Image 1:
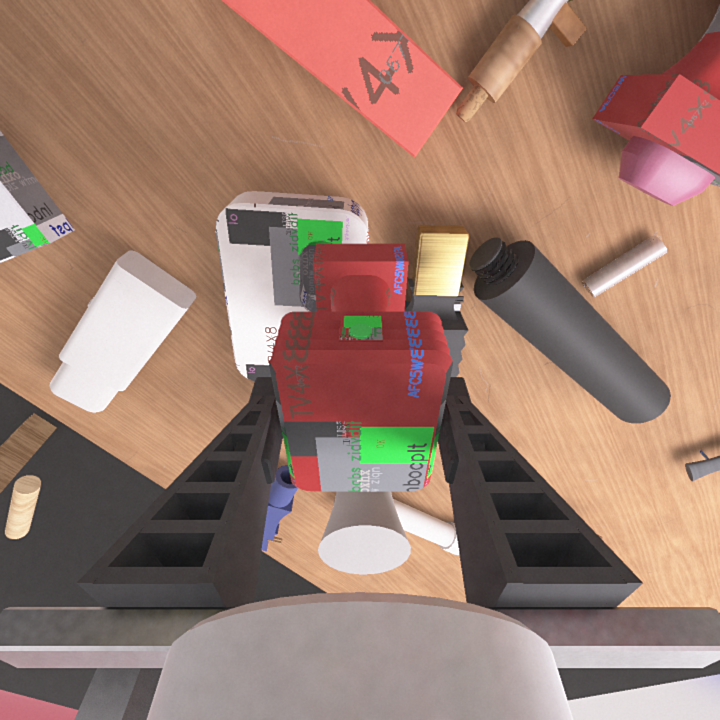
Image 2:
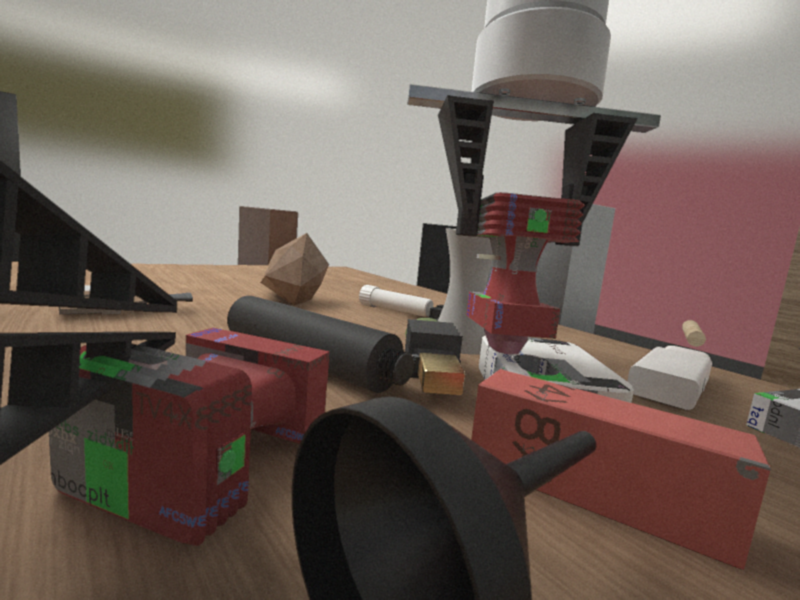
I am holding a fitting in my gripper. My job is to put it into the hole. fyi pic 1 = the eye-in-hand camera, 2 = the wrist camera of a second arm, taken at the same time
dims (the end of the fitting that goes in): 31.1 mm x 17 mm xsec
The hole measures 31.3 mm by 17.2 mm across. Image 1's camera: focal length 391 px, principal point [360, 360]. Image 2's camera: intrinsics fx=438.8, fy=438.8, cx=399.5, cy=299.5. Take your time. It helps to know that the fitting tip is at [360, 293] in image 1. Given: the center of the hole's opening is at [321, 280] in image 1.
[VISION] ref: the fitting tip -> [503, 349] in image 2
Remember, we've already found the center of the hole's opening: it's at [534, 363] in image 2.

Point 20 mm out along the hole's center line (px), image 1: [317, 303]
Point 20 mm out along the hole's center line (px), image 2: [540, 324]
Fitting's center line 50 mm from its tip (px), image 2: [515, 247]
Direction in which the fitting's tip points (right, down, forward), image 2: [-0.09, 0.99, 0.11]
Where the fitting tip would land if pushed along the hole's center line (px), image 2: [501, 359]
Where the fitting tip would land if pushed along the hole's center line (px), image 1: [360, 287]

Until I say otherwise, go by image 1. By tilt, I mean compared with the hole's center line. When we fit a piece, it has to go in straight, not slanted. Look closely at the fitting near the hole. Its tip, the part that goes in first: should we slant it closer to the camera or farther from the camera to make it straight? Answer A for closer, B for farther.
B

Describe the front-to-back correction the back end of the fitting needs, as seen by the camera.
Leaning toward the camera

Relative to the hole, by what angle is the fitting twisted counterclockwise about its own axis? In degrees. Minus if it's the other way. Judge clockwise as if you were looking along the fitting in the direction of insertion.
4

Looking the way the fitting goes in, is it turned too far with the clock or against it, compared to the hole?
Against it

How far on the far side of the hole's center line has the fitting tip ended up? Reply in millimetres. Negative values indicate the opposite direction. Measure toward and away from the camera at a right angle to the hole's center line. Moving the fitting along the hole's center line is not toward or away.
1.6

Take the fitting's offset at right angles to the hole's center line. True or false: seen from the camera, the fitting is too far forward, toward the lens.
False
